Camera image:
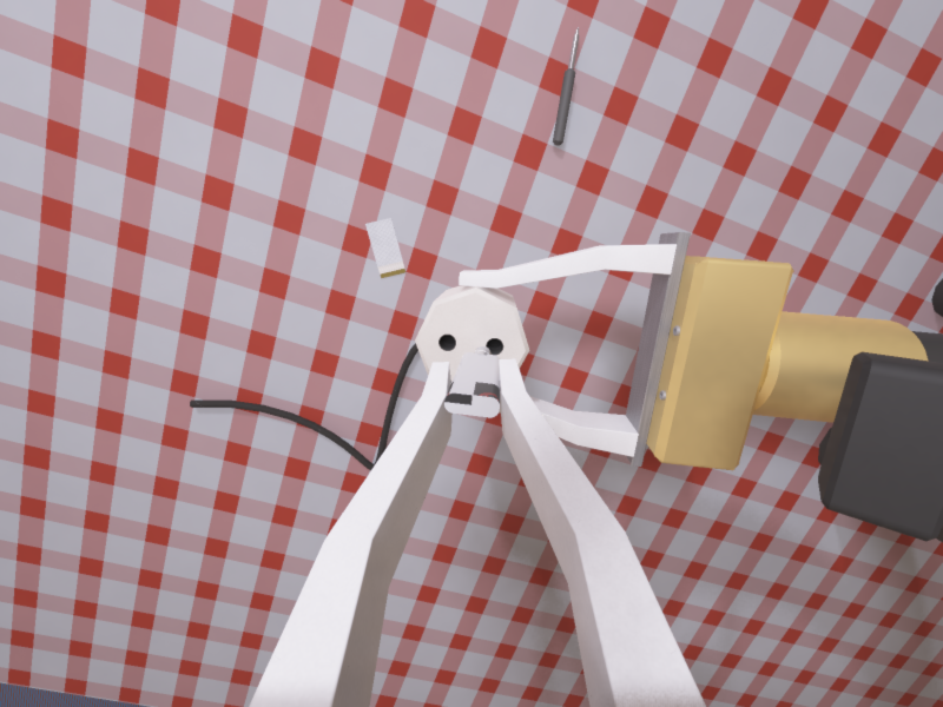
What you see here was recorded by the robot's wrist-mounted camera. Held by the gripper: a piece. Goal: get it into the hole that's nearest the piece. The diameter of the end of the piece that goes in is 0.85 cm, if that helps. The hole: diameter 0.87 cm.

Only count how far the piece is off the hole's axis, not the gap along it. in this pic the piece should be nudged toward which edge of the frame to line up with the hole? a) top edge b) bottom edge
a
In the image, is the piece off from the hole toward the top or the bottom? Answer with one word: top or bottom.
bottom
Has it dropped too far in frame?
Yes
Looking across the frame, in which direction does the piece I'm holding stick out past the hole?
To the left.
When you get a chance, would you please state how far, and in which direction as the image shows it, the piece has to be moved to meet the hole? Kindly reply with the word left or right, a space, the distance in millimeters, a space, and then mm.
right 6 mm
